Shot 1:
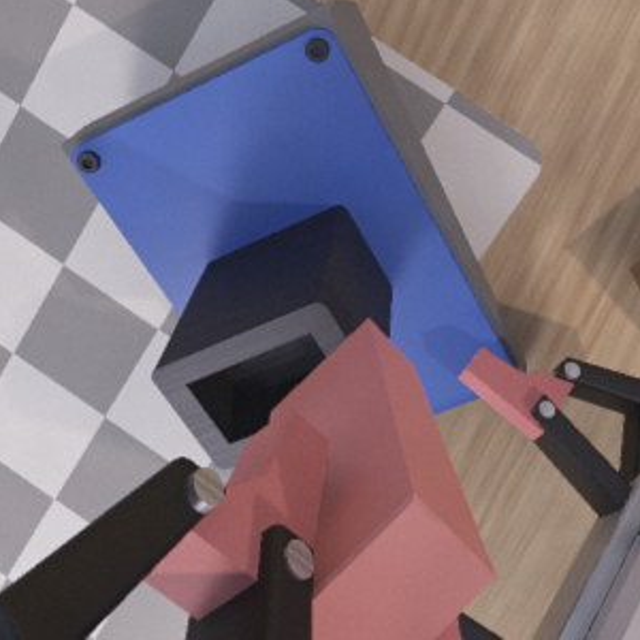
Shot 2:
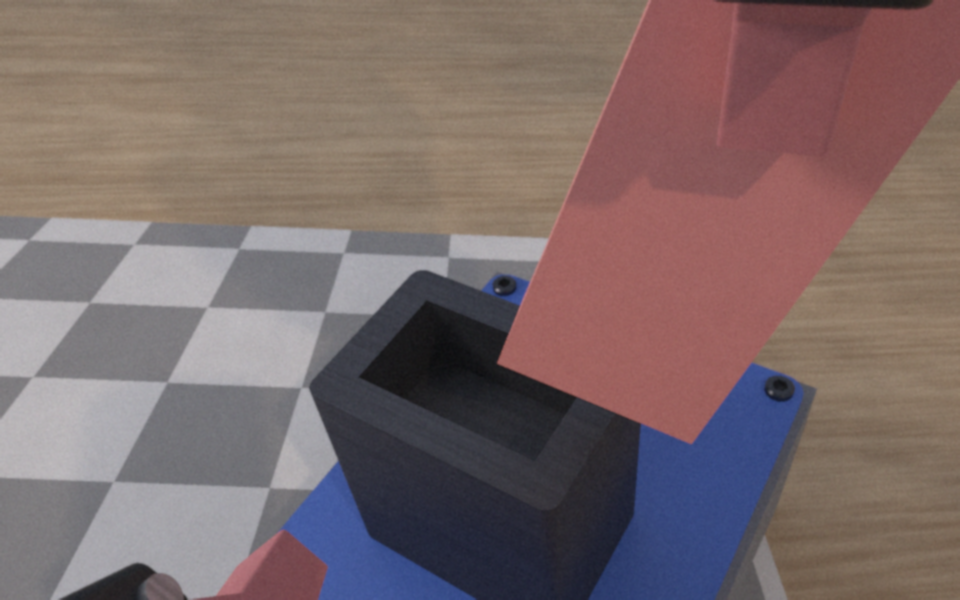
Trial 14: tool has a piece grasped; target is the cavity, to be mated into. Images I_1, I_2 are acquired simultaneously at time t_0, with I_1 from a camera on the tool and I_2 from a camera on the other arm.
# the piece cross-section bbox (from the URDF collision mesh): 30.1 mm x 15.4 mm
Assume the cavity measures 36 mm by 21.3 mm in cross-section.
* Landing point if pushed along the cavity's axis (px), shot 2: (600, 418)
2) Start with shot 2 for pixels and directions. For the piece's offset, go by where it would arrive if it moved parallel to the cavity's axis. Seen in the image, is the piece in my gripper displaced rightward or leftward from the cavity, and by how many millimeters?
Rightward, 20.3 mm
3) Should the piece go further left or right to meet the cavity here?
left
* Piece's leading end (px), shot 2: (601, 371)
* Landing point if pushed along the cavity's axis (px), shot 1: (348, 353)
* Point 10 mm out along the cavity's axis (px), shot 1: (260, 419)
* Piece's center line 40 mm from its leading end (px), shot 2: (723, 151)
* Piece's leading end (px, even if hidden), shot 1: (343, 387)
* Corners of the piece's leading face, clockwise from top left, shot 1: (274, 410), (368, 320), (410, 364), (318, 453)
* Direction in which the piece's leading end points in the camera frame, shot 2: [-0.27, 0.71, 0.65]
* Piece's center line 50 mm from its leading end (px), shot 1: (354, 498)
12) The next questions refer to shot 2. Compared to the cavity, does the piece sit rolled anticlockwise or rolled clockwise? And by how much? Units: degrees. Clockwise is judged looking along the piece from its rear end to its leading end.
Anticlockwise, 16°
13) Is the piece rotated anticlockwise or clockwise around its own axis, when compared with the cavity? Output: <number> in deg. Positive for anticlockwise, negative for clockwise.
16
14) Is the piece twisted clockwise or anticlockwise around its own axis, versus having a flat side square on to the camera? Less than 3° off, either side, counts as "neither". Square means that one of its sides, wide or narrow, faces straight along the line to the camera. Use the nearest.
Anticlockwise
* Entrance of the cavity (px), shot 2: (475, 372)
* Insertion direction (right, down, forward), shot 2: [0.10, 0.69, 0.71]
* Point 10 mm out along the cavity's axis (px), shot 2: (469, 334)
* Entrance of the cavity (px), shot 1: (268, 390)
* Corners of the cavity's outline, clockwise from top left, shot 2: (426, 300), (596, 368), (534, 461), (357, 377)
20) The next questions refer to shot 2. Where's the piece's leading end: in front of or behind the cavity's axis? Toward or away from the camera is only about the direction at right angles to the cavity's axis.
In front
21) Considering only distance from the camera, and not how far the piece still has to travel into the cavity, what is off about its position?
It is too close to the camera
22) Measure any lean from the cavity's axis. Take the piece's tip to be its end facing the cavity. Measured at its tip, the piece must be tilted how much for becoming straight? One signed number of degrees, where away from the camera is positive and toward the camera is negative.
+3°
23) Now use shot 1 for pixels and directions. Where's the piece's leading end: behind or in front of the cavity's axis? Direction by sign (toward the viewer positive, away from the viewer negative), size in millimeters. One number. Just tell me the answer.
15.9
